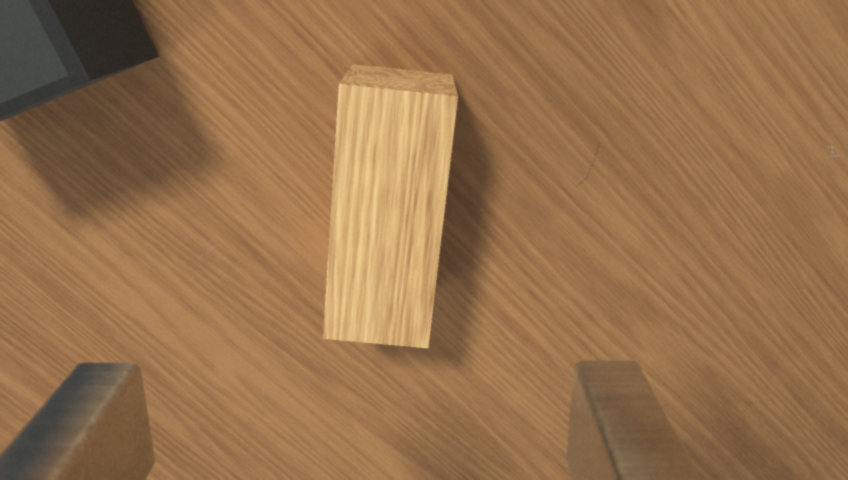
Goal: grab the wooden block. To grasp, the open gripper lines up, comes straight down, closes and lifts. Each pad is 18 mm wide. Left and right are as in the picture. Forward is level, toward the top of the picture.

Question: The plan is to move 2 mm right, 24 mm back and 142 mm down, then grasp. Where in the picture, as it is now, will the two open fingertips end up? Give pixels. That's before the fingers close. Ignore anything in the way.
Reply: [308, 239] and [493, 238]

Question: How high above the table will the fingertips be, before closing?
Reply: 5 mm

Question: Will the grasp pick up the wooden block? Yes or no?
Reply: Yes
